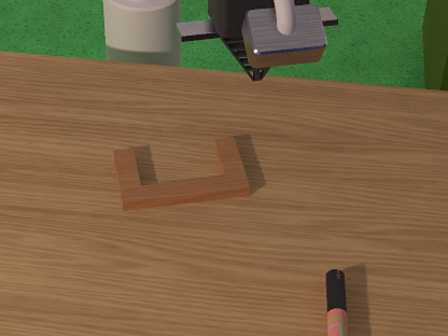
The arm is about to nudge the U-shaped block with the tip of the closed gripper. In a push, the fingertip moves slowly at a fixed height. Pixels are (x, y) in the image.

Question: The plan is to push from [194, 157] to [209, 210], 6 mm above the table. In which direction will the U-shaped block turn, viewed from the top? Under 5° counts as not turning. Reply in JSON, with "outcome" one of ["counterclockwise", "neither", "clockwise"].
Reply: {"outcome": "clockwise"}
